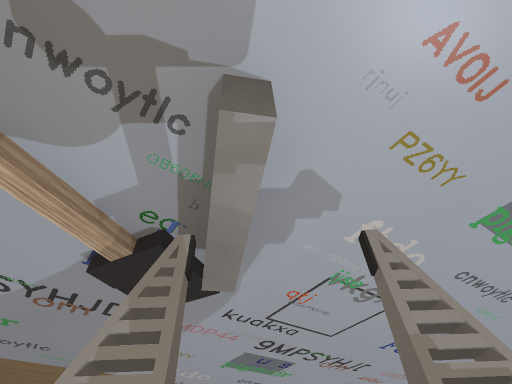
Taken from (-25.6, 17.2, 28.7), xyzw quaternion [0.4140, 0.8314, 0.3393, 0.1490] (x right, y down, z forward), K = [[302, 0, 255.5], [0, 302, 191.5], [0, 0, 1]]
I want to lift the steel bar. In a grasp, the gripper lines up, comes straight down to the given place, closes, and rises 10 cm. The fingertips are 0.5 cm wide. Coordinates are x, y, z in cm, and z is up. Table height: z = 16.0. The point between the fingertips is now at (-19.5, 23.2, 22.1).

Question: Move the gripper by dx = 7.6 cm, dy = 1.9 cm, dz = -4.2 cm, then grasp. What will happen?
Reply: It swings in the fingers, since they grip too far from its center of mass.
